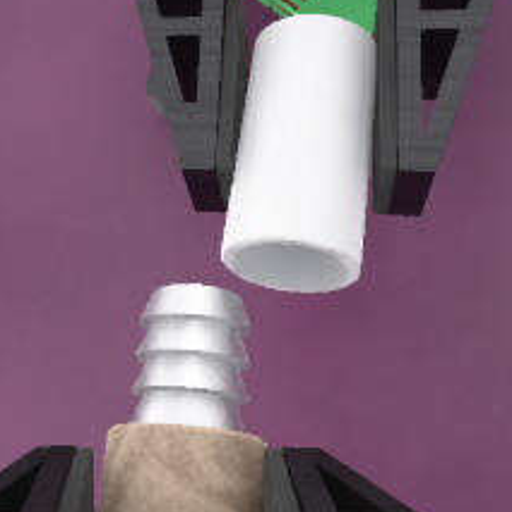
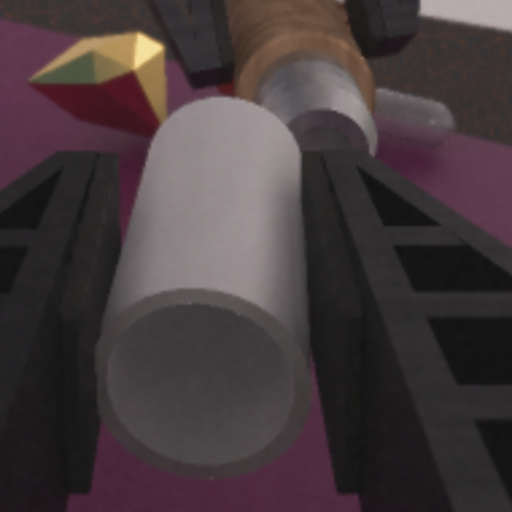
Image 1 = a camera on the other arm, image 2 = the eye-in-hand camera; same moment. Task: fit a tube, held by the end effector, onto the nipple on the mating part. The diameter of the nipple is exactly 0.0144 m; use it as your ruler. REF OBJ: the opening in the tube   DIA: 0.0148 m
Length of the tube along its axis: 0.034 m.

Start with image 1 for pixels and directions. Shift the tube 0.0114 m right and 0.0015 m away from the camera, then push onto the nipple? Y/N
No. That move goes the wrong way. Swing the tube's tail end 5° left and 4° towards the camera, pivoting on its leading end. Shift the tube 0.0114 m left and 0.0015 m away from the camera. Then slide it straight on.

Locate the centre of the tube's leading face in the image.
[289, 267]

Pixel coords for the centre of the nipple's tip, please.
[197, 297]

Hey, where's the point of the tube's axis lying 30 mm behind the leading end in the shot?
[312, 74]

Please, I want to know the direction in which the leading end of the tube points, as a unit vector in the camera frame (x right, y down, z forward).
[-0.18, 0.89, -0.42]

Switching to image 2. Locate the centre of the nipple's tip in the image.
[321, 154]

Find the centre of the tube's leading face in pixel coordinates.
[224, 167]

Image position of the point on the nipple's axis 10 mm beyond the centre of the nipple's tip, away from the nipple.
[333, 194]

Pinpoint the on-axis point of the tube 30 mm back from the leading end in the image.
[203, 353]

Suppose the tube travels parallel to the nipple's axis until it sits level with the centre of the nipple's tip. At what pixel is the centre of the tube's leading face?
[224, 151]

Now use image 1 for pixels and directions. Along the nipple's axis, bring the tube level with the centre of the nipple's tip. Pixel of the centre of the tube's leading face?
[288, 299]

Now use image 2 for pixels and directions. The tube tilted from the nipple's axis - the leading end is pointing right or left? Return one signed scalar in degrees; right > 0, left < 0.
5

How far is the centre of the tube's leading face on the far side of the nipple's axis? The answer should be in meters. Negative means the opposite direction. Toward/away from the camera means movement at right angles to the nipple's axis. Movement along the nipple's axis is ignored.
-0.0023

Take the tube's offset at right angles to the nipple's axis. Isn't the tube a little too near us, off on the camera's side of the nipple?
Yes

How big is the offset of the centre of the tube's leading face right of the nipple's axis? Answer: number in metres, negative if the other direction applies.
-0.0113

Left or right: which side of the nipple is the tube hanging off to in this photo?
left
